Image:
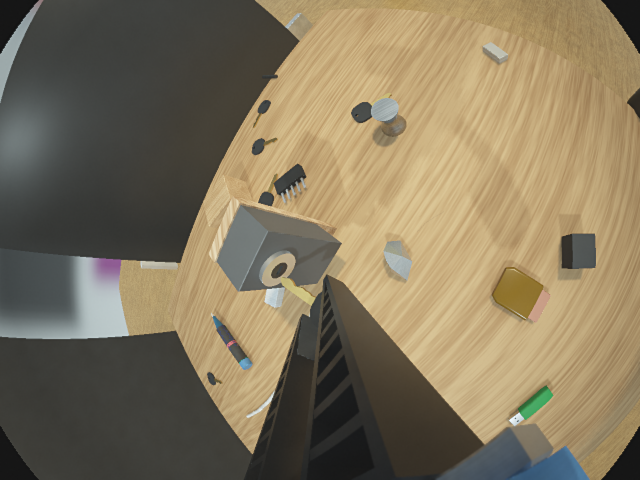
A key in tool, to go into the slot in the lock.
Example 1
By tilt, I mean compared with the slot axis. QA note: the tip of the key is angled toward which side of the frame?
Left

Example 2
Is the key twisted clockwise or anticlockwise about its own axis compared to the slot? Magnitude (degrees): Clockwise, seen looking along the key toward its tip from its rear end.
Hard to tell from this view: probably between 22° clockwise and 20° anticlockwise. A closer look or another angle would help.

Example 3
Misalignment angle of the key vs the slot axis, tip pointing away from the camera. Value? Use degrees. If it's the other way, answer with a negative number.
-4

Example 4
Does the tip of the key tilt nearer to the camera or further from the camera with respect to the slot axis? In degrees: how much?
4° nearer

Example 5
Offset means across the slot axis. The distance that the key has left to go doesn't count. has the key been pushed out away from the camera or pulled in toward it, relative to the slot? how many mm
pushed out away from the camera, 5.8 mm
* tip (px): (281, 278)
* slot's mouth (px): (279, 270)
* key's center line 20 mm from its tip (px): (306, 295)
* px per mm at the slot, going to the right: 1.6
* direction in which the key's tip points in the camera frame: [-0.80, -0.46, 0.40]
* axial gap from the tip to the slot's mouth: 1.8 mm
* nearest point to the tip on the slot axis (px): (281, 272)
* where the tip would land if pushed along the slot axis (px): (280, 276)
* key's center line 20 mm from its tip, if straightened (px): (302, 298)
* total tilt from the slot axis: 10°
